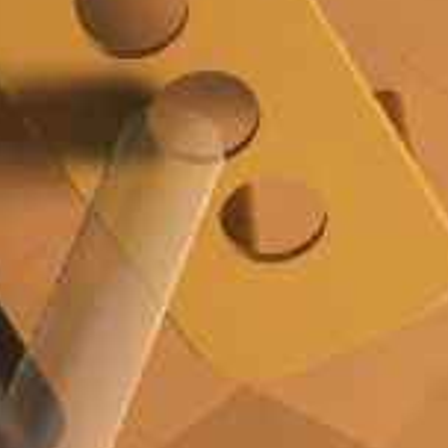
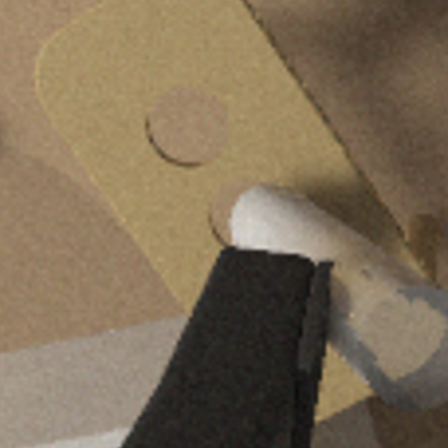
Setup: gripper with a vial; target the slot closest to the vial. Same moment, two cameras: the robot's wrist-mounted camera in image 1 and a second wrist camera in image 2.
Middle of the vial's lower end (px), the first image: (176, 137)
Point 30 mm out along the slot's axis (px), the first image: (213, 294)
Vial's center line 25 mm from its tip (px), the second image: (304, 252)
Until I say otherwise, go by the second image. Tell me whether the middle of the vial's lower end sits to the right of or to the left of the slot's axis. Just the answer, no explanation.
Right
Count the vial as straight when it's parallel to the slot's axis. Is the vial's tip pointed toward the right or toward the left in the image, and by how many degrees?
Toward the left, 11.1°
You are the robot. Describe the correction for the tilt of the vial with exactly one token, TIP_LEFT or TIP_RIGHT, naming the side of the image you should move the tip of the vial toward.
TIP_RIGHT
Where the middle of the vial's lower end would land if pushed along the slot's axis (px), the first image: (175, 122)
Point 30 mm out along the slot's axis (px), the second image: (215, 315)
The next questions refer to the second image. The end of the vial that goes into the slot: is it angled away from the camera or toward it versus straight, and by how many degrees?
Away from the camera, 18.8°
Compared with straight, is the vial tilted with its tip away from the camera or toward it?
It's tilted with its tip away from the camera.
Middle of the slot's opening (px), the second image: (250, 217)
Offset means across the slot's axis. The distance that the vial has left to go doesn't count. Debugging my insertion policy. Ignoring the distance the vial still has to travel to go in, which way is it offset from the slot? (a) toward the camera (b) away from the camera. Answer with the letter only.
a
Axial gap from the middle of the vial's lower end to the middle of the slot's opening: 2.9 mm
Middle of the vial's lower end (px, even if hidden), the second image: (268, 222)
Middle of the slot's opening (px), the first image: (204, 118)
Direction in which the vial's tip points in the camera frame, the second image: [-0.18, -0.03, 0.98]
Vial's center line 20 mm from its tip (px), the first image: (116, 282)
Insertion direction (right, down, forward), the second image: [0.10, -0.28, 0.96]
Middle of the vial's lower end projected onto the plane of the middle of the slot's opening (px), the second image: (271, 214)
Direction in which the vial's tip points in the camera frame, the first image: [0.39, -0.76, 0.52]
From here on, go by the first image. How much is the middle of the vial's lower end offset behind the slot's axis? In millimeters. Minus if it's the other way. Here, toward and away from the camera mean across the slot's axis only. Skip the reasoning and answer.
+0.2
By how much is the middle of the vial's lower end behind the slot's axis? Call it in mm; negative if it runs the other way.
+0.2
